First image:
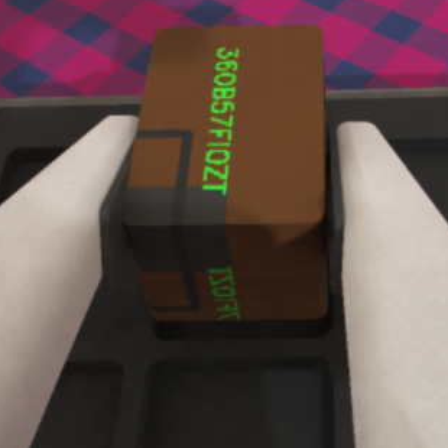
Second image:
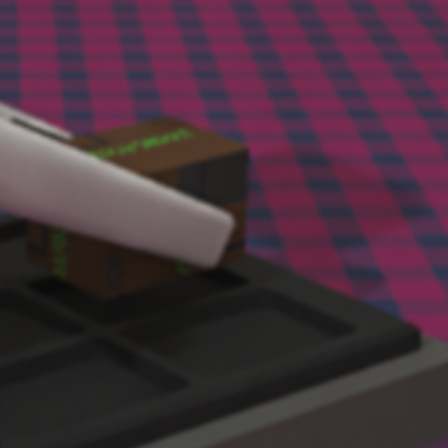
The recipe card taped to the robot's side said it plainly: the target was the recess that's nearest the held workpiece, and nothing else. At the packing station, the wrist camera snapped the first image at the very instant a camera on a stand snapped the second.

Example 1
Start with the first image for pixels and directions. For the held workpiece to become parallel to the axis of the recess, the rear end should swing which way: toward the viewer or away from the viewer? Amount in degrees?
0°
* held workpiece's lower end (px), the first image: [245, 214]
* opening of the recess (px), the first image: [248, 231]
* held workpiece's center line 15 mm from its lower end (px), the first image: [237, 159]
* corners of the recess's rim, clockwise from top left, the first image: [177, 143], [330, 140], [333, 337], [149, 341]
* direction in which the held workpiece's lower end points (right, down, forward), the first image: [0.03, 0.68, 0.73]
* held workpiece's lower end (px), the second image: [136, 258]
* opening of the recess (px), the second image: [138, 282]
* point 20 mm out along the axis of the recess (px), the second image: [139, 197]
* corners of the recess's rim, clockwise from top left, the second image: [20, 283], [168, 242], [255, 281], [104, 326]
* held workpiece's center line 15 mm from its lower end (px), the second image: [137, 193]
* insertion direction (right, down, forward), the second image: [-0.01, 0.97, 0.23]
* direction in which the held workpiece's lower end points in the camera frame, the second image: [-0.01, 0.97, 0.23]
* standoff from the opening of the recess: 6.0 mm
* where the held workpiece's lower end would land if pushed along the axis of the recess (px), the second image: [136, 283]
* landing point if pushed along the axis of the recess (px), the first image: [248, 234]
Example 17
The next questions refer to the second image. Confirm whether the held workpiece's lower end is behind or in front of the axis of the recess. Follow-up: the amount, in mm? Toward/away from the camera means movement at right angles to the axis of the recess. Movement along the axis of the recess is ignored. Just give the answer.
0.5 mm in front
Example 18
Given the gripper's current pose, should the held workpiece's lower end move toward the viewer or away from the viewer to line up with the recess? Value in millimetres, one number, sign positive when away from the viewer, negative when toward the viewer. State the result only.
0.5
